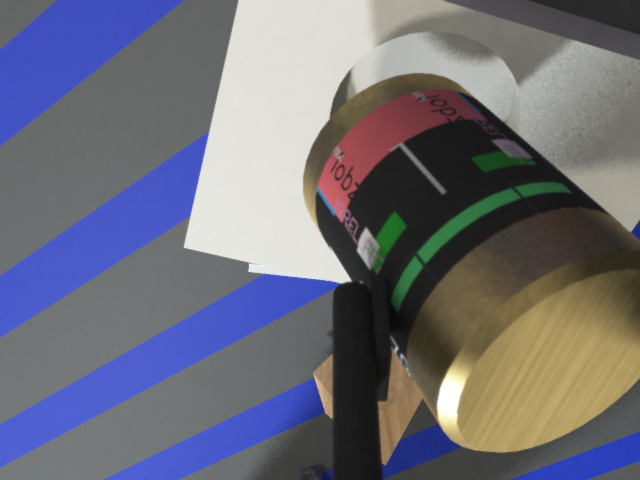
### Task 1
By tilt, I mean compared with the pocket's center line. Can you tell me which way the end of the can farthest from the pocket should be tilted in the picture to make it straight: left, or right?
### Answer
Left

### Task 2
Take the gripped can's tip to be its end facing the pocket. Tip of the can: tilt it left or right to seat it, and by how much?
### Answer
Right by 21.1°

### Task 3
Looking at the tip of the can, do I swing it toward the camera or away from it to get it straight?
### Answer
Away

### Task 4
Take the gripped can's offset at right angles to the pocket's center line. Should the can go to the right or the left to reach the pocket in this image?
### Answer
The right

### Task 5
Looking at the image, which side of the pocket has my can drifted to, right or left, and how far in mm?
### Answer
Left, 9 mm

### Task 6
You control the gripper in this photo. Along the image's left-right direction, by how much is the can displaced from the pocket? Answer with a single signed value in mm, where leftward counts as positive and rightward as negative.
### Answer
+9 mm

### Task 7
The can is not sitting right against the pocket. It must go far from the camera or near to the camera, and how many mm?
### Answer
Far from the camera, by 3 mm.

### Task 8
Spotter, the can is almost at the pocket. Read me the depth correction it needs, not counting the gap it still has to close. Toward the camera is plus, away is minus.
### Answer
-3 mm

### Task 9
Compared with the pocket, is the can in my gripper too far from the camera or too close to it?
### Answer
It's too close to the camera.
